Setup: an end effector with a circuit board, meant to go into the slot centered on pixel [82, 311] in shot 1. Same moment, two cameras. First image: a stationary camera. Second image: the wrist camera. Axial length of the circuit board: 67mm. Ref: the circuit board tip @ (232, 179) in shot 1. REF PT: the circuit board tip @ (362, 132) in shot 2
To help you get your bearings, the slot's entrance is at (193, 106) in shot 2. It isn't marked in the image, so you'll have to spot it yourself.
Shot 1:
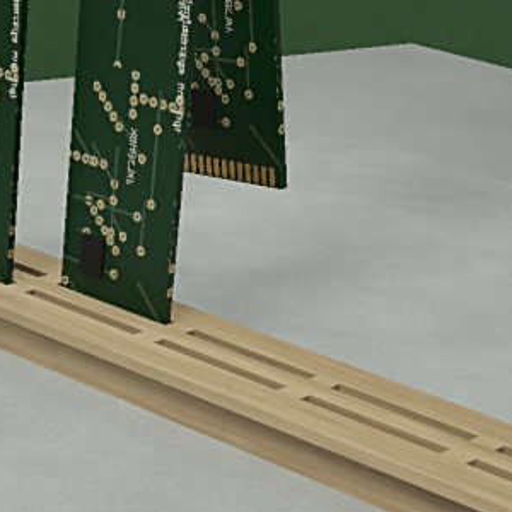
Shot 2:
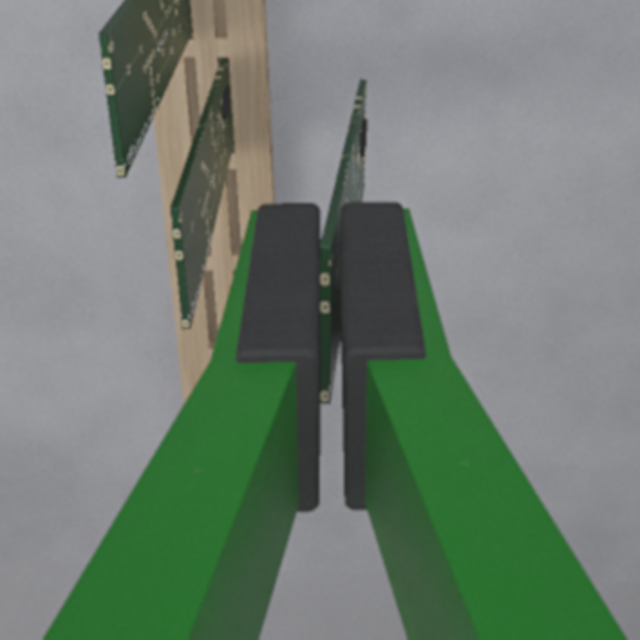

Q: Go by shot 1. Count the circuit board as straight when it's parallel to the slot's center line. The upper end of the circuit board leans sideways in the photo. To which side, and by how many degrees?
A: Left, 9°

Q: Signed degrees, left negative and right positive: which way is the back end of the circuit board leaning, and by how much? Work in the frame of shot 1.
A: -9°

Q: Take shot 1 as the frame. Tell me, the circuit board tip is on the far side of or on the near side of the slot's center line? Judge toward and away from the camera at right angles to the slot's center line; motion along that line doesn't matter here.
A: far side

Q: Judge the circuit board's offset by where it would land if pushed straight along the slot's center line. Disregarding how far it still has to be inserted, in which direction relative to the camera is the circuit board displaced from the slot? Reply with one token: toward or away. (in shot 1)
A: away

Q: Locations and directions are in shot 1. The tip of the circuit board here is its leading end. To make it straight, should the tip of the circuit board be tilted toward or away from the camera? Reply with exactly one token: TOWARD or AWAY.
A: TOWARD

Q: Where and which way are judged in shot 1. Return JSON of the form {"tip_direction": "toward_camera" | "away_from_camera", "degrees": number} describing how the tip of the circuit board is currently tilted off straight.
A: {"tip_direction": "away_from_camera", "degrees": 2}
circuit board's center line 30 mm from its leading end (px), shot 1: (223, 26)
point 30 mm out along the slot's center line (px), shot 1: (94, 150)
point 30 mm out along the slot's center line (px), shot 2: (169, 173)
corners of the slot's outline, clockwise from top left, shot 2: (183, 57), (195, 57), (203, 153), (191, 154)
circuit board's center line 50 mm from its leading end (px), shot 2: (338, 258)
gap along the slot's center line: 18.1 mm
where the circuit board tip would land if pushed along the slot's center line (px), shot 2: (359, 95)
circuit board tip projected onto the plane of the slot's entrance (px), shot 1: (223, 267)

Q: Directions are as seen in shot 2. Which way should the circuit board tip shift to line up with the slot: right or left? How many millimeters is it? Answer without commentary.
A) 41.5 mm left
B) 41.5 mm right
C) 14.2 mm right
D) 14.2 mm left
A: A

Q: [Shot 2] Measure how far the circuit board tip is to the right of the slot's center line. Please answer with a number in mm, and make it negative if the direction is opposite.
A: 41.5
